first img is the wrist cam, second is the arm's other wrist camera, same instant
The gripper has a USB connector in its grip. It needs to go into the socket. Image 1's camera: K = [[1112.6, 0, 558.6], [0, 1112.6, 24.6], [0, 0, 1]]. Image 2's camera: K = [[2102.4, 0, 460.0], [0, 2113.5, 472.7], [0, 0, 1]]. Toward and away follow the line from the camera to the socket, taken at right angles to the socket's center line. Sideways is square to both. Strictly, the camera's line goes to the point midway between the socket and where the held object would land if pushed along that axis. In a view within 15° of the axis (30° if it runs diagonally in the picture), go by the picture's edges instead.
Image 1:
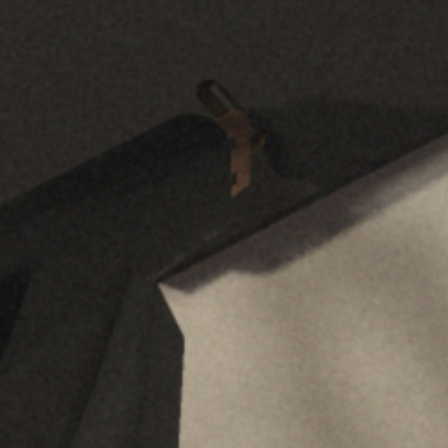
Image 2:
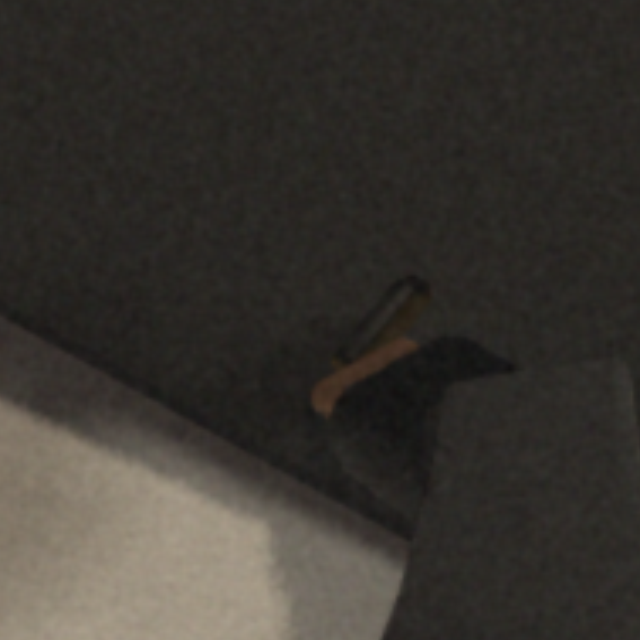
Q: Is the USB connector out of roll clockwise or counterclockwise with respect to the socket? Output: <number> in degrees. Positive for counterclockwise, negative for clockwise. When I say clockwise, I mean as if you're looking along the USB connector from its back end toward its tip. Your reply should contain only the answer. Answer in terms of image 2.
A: -33
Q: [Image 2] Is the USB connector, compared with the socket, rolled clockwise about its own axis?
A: Yes
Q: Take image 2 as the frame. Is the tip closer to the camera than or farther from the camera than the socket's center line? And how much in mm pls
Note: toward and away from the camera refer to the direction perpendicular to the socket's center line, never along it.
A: Farther, 1 mm
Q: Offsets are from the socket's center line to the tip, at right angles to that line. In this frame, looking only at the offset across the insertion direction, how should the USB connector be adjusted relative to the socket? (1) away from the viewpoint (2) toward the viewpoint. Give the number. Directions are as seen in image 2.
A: 2
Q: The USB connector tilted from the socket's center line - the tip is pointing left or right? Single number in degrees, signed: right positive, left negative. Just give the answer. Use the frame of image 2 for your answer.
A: -15
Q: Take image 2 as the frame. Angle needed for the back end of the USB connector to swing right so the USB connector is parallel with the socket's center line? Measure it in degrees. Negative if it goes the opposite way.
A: -15
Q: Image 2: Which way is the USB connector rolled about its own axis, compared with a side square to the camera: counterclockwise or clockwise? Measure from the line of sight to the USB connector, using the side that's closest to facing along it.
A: Clockwise
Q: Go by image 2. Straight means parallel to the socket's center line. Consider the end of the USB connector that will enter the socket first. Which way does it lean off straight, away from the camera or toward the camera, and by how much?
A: Away from the camera, 9°
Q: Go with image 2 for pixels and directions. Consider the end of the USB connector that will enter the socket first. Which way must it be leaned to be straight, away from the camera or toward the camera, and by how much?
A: Toward the camera, 9°
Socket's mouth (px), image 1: [230, 115]
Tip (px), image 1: [239, 148]
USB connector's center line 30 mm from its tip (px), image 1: [28, 277]
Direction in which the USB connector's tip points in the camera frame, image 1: [0.26, -0.22, 0.94]
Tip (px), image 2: [363, 374]
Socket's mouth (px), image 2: [382, 328]
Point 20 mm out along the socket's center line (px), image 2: [463, 494]
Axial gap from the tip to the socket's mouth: 2 mm
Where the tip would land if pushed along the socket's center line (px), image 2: [355, 357]
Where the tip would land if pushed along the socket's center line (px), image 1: [247, 136]
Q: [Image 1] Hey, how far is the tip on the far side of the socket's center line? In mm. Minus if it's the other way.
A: 1
